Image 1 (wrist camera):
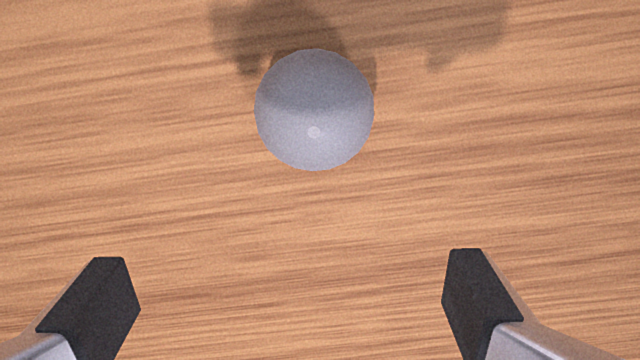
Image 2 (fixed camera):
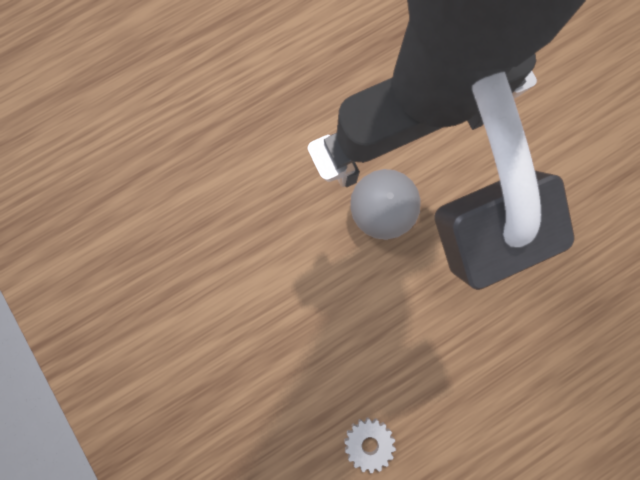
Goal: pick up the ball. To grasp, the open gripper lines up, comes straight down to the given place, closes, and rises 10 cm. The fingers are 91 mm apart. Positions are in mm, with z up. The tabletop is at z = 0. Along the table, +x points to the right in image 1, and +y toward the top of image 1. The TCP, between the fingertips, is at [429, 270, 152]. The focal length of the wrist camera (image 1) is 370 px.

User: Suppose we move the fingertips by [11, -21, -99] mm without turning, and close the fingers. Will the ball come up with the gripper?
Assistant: No.
